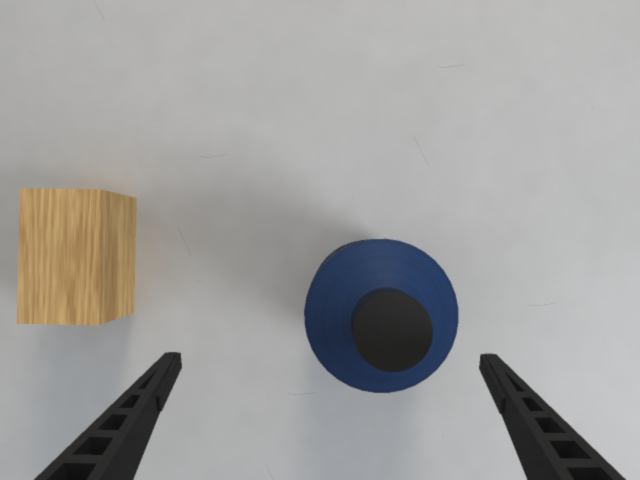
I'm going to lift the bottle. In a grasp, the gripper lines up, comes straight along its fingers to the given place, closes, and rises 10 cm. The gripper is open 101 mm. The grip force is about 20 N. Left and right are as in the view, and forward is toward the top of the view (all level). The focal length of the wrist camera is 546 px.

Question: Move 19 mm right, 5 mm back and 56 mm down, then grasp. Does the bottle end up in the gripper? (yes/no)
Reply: yes

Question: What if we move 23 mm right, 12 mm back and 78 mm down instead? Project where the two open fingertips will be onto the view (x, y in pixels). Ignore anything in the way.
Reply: (273, 351) and (484, 352)

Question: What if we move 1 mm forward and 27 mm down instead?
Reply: (201, 342) and (461, 343)

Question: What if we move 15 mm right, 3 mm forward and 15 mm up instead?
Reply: (218, 361) and (542, 363)

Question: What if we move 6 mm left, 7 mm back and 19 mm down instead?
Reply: (179, 368) and (449, 370)

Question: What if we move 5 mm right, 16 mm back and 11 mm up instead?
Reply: (189, 415) and (505, 417)

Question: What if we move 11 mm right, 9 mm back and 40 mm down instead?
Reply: (234, 360) and (480, 361)

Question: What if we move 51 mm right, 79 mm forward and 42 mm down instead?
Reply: (331, 149) and (575, 148)
